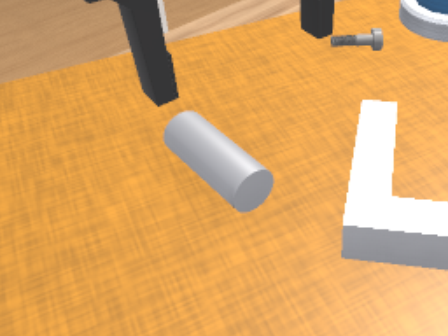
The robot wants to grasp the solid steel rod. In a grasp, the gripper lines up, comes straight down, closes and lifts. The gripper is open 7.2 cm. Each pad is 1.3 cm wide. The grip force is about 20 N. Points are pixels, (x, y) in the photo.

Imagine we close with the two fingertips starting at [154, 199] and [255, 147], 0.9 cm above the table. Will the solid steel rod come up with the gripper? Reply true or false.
true
